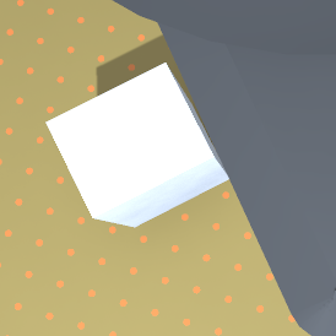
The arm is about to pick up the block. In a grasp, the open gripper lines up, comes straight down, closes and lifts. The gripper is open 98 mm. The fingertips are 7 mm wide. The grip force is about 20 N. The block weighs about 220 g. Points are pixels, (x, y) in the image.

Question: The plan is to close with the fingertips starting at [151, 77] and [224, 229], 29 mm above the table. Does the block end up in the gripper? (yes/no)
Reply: yes
